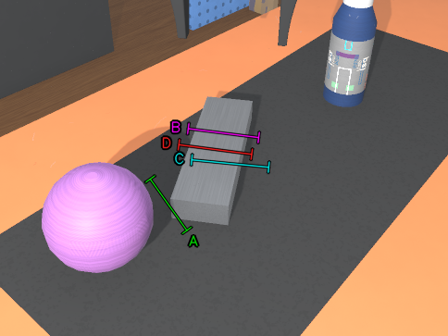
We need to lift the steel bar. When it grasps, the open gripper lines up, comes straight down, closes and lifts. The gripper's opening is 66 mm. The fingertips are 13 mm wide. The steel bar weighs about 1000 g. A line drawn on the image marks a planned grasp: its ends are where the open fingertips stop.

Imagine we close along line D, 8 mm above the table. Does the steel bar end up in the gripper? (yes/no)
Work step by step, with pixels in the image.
Open fingertips: [178, 144] and [251, 154]
Way in: clear.
The fingers overlap it by 12 mm from their tips.
Width at the pads: 44 mm
Once gripped, the pads press on it head-on.
Weight: about 1000 g
Center of mass: [216, 153], 7 mm horizontally from the middle of where it's gripped
The pads can hold that.
Answer: yes
